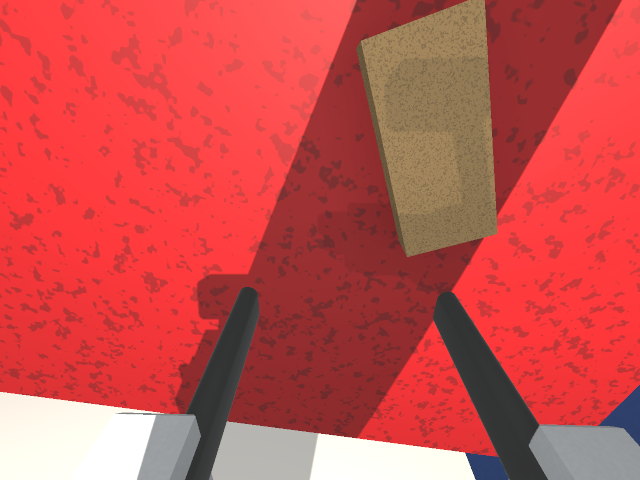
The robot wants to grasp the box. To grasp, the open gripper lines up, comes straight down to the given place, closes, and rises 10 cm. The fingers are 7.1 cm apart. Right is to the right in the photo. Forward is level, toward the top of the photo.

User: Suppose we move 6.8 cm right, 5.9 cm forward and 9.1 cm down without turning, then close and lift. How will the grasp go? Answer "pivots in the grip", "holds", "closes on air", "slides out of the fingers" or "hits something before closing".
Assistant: hits something before closing

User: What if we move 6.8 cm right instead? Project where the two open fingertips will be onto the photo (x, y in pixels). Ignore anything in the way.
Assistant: (427, 304) and (605, 308)

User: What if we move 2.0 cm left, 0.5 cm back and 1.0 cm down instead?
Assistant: (219, 296) and (378, 300)
